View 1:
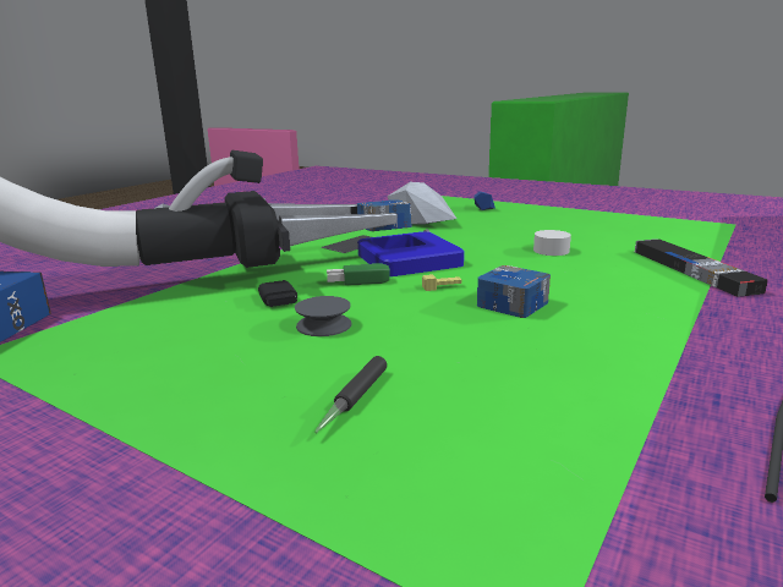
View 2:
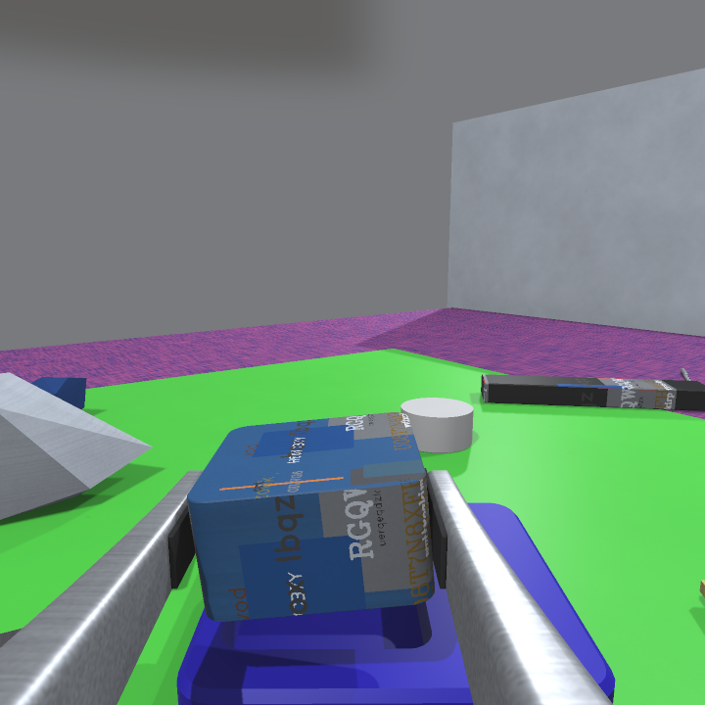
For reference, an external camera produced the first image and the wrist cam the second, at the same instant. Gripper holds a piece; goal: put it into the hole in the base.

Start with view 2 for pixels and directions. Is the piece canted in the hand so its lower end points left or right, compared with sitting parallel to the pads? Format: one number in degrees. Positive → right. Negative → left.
+6

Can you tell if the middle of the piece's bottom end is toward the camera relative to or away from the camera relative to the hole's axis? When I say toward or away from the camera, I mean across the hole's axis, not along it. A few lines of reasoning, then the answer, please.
View 2: lower end at (324, 552), hole at (329, 585)
View 1: lower end at (384, 226), hole at (397, 241)
Let g be the gap along the axis, d the offset away from view 2's camera, and s the offset to the right in view 2
s ≈ -1.0 mm
In view 2 it looks 6.9 mm out along the axis: 0.84 g + 0.54 d = 6.9
In view 1 it looks -12.7 mm across the axis (right is positive): 0.91 d + 0.41 s = -12.7
Solving: g = 16.9 mm, d = -13.5 mm
Final answer: toward

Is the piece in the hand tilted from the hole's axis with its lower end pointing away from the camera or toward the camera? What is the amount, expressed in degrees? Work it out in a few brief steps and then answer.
Lower end at (324, 552)
20 mm back along its center line: (314, 466)
If it were straight, that would be at (323, 465)
The difference has a component of 0.2 px away from the camera
At about 1.76 px/mm, that's 0.2 / 1.76 = 0.1 mm
Its rear end leans asin(0.1 / 20) = 0° that way
Final answer: 0°

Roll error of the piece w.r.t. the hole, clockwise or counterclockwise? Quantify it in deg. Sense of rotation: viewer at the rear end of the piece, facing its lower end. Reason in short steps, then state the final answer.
Across its lower end, its midline runs from (226, 561) to (424, 542)
Matched to the hole, that would run from (225, 561) to (424, 542)
So it's rolled about 0°
Final answer: 0°

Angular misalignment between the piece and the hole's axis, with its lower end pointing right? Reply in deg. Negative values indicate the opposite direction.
+6

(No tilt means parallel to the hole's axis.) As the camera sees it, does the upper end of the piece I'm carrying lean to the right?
No
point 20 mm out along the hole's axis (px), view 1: (397, 222)
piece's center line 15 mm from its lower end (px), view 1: (383, 211)
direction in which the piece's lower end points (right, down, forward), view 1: [0.05, 0.97, 0.25]
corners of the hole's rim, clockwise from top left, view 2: (252, 539), (412, 539), (435, 648), (215, 649)
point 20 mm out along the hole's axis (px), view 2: (328, 510)
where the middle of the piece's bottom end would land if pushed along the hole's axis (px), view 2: (325, 620)
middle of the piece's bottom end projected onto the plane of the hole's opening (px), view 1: (385, 243)

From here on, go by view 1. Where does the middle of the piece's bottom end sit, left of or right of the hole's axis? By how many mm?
12.7 mm left

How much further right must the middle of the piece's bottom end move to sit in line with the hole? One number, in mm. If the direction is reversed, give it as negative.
+12.7
